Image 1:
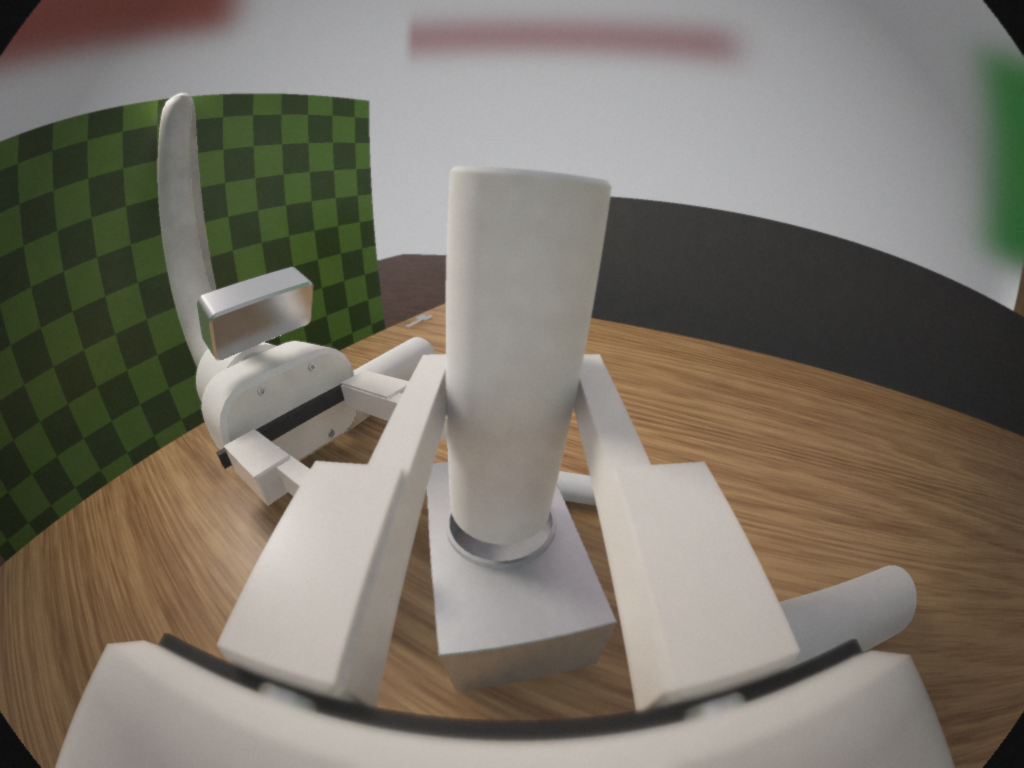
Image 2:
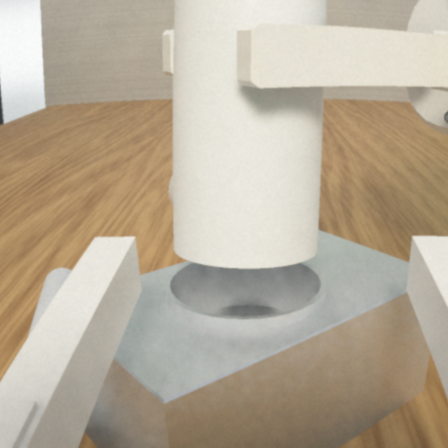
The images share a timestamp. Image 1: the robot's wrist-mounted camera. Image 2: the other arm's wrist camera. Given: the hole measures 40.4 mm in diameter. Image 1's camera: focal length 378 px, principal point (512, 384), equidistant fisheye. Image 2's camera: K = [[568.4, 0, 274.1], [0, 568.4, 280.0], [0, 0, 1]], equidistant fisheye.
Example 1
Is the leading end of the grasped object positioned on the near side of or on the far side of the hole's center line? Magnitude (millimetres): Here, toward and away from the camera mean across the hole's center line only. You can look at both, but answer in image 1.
near side, 0.2 mm
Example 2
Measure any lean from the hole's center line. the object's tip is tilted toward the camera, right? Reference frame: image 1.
no
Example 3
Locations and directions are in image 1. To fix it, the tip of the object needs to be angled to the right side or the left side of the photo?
It needs to be angled to the right side.
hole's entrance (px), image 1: (500, 519)
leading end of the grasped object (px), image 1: (500, 503)
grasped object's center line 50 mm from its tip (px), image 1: (510, 391)
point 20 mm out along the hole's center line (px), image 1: (499, 482)
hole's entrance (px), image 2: (245, 281)
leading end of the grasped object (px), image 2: (245, 247)
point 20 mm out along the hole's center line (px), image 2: (244, 209)
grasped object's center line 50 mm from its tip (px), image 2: (249, 53)
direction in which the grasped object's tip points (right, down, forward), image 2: [-0.03, 0.95, 0.31]
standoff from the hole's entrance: 9.5 mm
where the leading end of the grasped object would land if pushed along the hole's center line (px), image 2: (245, 280)
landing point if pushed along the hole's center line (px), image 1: (501, 519)
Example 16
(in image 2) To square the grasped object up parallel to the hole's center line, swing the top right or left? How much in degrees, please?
left, 1°
